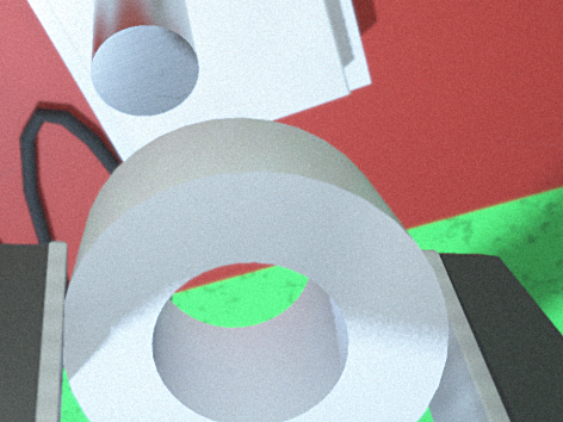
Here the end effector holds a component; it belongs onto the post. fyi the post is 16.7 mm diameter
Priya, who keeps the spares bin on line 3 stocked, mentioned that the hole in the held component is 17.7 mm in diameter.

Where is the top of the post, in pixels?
[144, 73]
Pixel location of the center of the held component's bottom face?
[233, 261]
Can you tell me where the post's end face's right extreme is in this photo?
[198, 65]
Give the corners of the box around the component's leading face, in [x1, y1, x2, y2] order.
[82, 117, 389, 386]
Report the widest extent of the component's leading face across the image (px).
307
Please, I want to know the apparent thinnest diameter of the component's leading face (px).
268
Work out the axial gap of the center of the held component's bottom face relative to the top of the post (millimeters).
34
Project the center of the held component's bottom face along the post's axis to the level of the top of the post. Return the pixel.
[199, 90]
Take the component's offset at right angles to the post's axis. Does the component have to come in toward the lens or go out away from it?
in
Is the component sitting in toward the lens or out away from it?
out
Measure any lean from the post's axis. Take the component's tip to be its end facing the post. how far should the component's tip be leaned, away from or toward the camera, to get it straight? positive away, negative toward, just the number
-20.4°
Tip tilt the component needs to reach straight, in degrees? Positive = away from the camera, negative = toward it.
-20.4°
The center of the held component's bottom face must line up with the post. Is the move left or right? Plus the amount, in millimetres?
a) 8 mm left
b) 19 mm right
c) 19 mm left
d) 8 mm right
a
